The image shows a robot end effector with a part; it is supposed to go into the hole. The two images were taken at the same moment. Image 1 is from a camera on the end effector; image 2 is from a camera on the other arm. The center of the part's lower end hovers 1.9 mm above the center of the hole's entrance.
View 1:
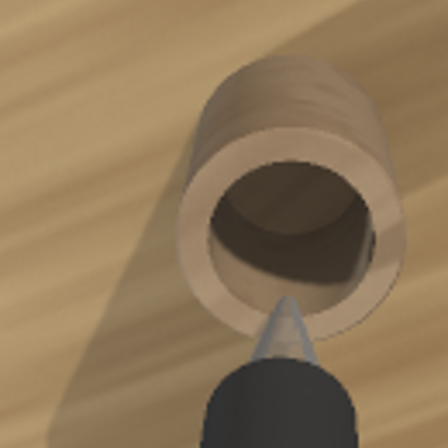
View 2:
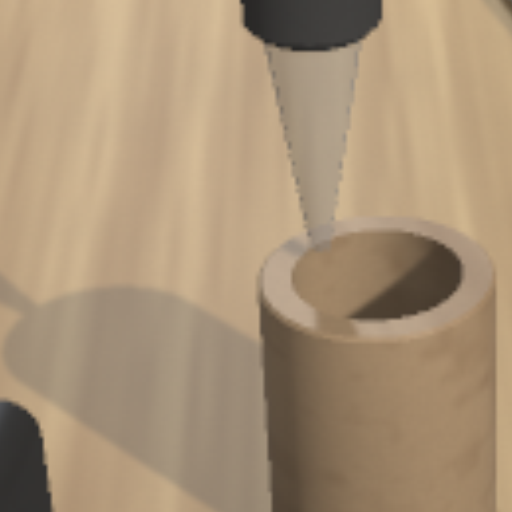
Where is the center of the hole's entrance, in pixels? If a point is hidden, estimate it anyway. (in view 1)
(291, 241)
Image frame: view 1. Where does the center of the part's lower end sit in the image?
(287, 304)
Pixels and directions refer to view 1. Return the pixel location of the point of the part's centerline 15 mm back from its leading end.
(283, 368)
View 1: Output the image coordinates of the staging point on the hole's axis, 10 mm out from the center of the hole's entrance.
(291, 278)
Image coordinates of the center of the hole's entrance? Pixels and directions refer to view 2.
(377, 273)
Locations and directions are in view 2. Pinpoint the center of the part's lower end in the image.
(320, 246)
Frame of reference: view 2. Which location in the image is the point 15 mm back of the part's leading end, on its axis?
(315, 118)
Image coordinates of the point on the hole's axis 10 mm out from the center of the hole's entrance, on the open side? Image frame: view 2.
(375, 190)
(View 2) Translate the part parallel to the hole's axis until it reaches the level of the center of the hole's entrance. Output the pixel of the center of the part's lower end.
(320, 261)
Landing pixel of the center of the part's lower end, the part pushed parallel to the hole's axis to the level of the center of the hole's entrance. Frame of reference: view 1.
(287, 297)
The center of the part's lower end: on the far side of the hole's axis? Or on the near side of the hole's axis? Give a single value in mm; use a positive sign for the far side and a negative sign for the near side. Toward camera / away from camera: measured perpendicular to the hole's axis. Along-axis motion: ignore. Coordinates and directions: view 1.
6
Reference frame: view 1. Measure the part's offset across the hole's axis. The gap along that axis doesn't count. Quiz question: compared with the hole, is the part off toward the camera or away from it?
Away from it
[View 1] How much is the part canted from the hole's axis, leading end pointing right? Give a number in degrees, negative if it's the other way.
1
